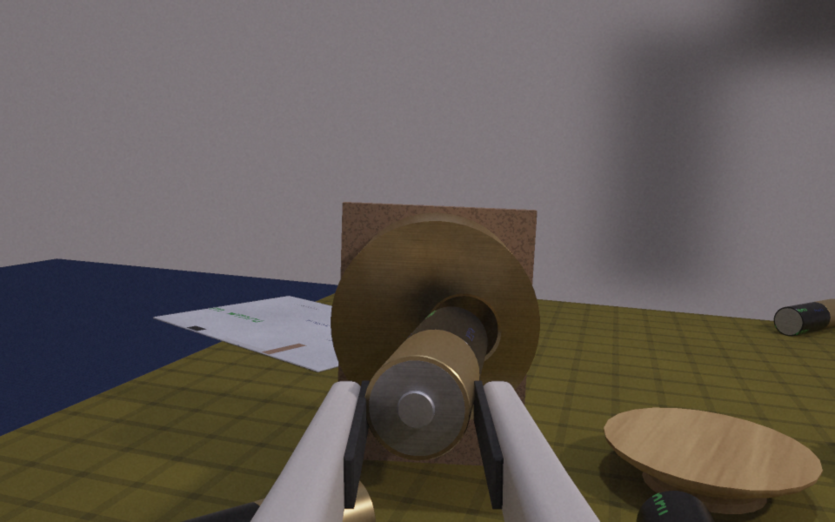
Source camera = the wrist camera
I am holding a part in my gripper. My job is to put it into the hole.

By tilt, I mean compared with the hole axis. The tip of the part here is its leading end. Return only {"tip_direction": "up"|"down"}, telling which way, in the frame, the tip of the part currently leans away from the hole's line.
{"tip_direction": "down"}
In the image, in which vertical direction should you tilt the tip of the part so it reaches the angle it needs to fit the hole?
Up
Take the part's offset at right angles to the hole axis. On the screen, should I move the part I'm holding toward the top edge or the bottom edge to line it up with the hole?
top
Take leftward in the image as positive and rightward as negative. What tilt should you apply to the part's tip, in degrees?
7°
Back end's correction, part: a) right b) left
a
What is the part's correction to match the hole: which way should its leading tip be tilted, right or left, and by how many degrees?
Left, 7 degrees
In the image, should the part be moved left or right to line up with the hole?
Right
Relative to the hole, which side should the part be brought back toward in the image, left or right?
Right
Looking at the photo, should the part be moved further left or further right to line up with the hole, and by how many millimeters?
Further right, 4 mm
